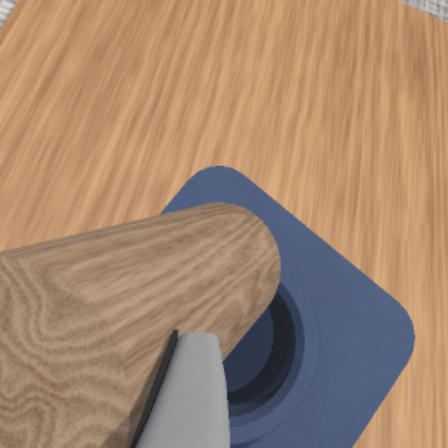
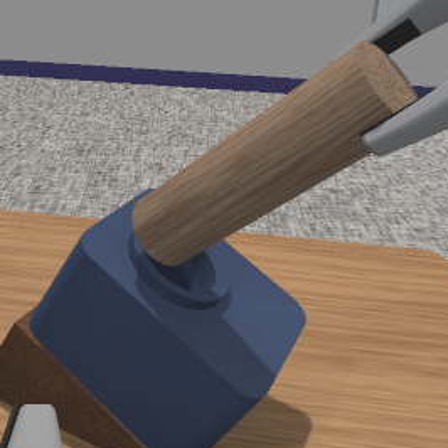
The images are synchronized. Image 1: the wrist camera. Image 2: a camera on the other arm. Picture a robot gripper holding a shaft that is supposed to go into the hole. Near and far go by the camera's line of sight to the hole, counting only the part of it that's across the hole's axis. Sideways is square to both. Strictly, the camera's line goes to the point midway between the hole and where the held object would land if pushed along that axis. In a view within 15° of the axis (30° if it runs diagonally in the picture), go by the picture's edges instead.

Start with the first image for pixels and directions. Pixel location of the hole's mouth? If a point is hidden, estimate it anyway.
(227, 341)

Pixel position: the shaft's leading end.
(218, 266)

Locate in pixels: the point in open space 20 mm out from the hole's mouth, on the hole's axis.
(232, 345)

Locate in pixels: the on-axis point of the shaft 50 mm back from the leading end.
(155, 305)

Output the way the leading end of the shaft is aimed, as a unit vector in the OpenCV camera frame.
[0.14, 0.15, 0.98]

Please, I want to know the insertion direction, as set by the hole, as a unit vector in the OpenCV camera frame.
[-0.13, 0.32, 0.94]

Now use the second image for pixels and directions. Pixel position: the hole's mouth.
(183, 256)

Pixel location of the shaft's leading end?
(161, 230)

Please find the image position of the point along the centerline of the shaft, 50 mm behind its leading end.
(252, 171)

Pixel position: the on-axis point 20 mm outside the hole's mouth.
(207, 224)

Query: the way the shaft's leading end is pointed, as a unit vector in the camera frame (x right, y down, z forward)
[-0.59, 0.49, 0.64]

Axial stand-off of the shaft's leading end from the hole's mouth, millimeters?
12 mm

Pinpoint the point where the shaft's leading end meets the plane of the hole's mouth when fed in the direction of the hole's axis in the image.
(147, 250)

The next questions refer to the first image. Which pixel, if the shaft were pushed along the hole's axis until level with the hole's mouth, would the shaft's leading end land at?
(216, 268)

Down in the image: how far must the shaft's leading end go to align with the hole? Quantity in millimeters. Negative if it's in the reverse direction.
+18

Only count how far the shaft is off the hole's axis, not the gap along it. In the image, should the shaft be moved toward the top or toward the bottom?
Bottom

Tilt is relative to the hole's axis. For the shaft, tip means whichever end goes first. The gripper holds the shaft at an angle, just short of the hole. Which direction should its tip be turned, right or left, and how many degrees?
Left, 15 degrees

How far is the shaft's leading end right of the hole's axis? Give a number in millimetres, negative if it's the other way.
-3

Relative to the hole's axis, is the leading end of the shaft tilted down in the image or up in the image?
Up

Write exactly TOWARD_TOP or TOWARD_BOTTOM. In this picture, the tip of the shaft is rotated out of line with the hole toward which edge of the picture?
TOWARD_TOP

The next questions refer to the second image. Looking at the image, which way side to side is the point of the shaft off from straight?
Left

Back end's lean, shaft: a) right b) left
a

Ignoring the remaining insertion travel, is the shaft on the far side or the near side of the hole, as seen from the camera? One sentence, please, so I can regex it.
It is on the near side.
